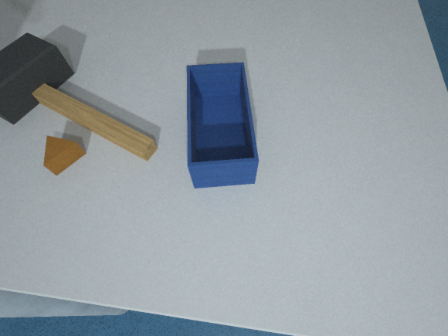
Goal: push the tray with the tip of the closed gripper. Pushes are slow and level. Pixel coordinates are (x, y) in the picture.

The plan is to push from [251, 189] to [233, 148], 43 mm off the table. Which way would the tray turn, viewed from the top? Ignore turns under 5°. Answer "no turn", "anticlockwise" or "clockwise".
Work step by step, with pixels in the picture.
In the picture, it goes mostly up.
The center of mass is at [220, 125]. Projected to the push's height, it's at [219, 116].
The push's line passes through the center of mass.
Pushing up, through the center of mass, slides it with almost no turn.
Answer: no turn
